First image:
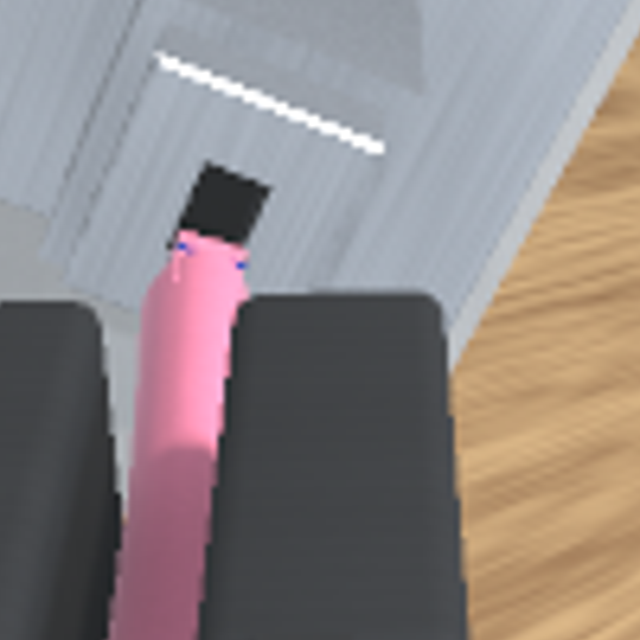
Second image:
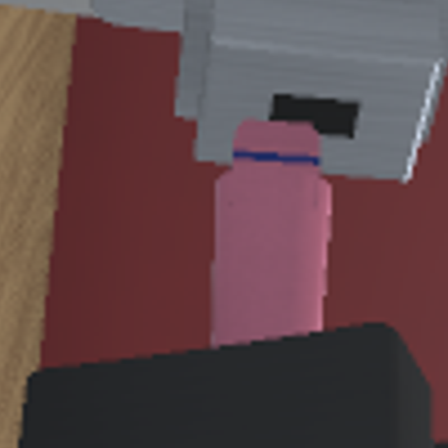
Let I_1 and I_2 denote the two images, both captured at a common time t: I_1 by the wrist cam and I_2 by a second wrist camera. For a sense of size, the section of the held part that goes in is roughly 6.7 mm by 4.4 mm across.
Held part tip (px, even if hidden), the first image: (196, 270)
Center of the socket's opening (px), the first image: (218, 218)
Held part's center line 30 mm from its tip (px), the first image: (174, 544)
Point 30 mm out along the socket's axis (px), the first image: (175, 468)
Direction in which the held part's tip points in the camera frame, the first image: [-0.03, -0.60, 0.80]
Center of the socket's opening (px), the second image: (313, 116)
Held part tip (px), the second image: (276, 133)
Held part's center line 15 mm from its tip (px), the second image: (268, 291)
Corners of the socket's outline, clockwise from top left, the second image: (273, 93), (361, 101), (352, 138), (267, 129)
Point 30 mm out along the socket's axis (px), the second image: (304, 433)
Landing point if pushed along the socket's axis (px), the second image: (277, 111)
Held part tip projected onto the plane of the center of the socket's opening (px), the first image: (199, 254)
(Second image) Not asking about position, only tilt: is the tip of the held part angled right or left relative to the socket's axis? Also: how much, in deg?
0 deg
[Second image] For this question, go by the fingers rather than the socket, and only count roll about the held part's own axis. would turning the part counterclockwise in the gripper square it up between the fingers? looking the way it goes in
yes
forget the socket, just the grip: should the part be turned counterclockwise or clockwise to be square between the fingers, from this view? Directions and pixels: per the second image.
counterclockwise
